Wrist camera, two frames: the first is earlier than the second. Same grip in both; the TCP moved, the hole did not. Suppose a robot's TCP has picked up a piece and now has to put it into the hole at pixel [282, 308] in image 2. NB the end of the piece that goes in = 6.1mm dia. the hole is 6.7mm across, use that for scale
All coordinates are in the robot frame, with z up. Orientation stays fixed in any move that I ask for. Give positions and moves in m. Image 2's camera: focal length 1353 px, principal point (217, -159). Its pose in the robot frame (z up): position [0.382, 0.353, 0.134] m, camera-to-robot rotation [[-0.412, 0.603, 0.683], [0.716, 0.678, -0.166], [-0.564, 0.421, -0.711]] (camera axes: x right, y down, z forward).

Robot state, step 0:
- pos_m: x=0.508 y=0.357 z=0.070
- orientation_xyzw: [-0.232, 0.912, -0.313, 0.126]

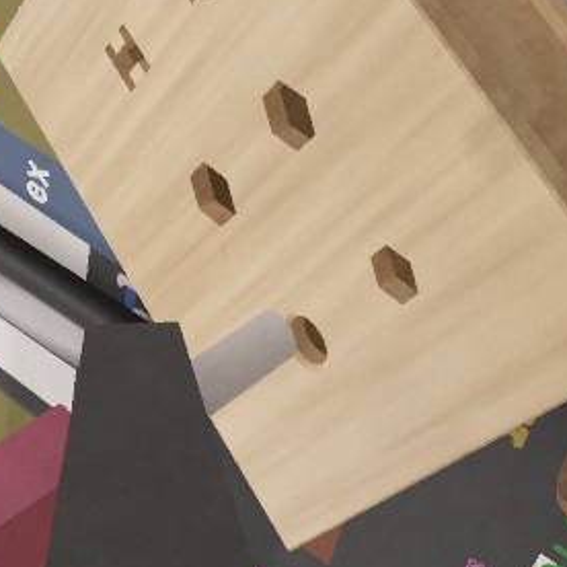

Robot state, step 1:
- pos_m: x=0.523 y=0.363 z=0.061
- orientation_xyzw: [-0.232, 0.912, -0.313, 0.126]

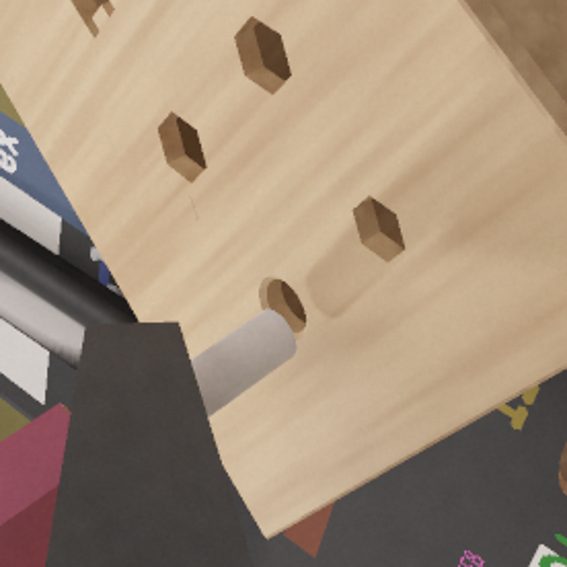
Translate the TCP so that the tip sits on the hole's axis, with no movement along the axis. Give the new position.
x=0.525 y=0.361 z=0.060
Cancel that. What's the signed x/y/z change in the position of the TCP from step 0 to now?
x=0.015 y=0.006 z=-0.009
